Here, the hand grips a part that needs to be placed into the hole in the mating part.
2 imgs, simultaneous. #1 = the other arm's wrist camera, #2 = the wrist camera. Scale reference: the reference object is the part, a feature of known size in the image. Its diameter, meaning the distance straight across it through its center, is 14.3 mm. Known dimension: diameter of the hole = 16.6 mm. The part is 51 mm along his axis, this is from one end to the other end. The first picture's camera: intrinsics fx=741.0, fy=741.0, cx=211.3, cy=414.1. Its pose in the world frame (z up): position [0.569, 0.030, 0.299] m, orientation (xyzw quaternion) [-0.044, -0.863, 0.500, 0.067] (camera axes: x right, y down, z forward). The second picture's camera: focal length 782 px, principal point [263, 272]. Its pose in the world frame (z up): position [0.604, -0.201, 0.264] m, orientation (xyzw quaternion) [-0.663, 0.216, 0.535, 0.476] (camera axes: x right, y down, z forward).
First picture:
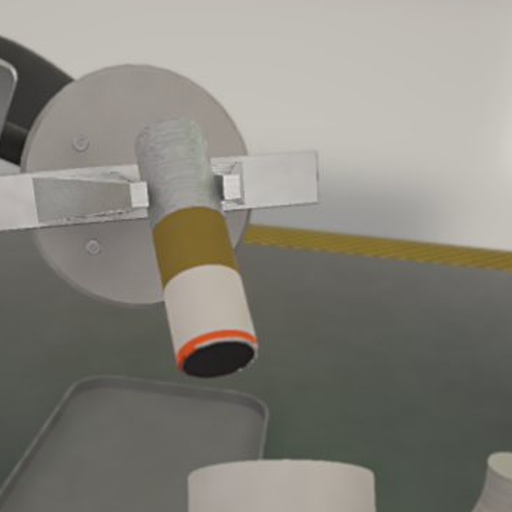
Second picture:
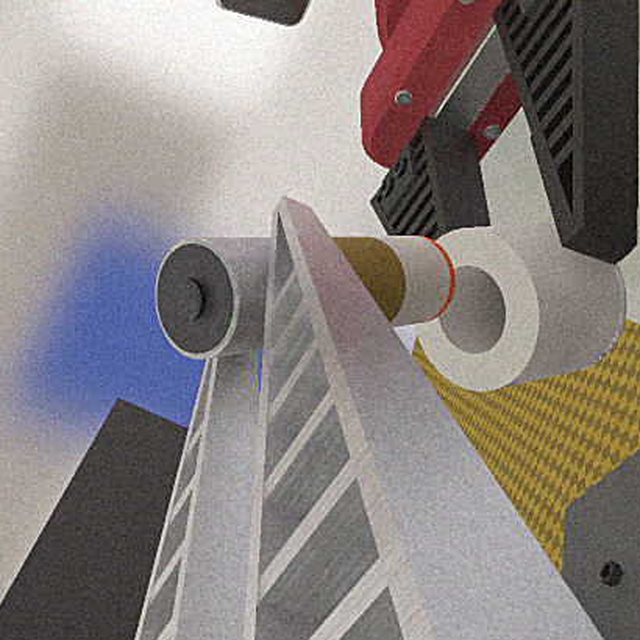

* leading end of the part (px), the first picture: [218, 360]
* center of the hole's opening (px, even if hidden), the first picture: [280, 477]
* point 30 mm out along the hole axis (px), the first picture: [277, 310]
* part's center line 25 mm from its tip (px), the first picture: [192, 244]
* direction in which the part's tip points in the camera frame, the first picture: [0.19, 0.90, -0.39]
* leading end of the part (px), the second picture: [416, 279]
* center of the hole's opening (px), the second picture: [469, 309]
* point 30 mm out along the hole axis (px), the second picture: [345, 327]
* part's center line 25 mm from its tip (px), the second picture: [323, 287]
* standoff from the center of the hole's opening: 20.4 mm
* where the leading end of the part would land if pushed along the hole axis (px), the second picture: [499, 270]
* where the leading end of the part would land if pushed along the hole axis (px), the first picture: [218, 476]
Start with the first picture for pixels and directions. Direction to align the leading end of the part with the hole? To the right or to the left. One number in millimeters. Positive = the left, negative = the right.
-10.4
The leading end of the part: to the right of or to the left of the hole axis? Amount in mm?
left, 10.4 mm
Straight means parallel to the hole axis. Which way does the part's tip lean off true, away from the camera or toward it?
Toward
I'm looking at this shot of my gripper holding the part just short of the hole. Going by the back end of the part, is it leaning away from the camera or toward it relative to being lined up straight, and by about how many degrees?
Away from the camera, 8°
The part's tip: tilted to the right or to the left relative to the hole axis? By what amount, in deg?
right, 12 degrees
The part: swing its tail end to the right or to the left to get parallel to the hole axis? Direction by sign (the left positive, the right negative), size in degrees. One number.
-12
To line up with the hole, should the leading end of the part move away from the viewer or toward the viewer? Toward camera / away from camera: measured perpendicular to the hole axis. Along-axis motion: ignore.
away
